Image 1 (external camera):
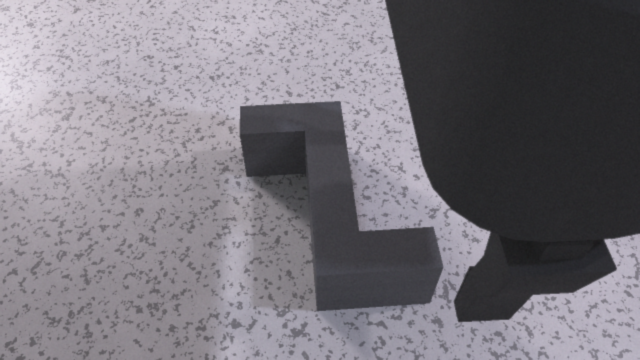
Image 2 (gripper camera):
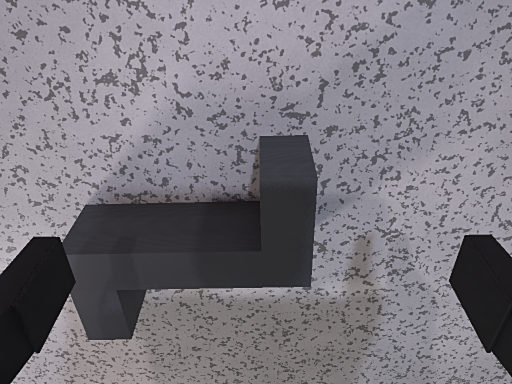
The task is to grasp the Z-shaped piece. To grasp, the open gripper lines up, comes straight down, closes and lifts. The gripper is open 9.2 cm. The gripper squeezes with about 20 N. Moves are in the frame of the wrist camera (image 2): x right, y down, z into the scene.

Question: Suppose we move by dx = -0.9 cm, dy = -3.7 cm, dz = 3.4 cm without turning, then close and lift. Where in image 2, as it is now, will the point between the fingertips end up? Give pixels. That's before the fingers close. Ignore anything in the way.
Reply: (232, 127)

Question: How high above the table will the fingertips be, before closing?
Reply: 1.5 cm

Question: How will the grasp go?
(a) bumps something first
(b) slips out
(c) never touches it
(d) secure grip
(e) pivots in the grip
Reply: c

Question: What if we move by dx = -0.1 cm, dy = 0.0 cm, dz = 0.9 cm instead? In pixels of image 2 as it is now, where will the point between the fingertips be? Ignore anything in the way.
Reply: (257, 253)

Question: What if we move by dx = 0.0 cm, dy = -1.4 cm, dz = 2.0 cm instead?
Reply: (260, 198)
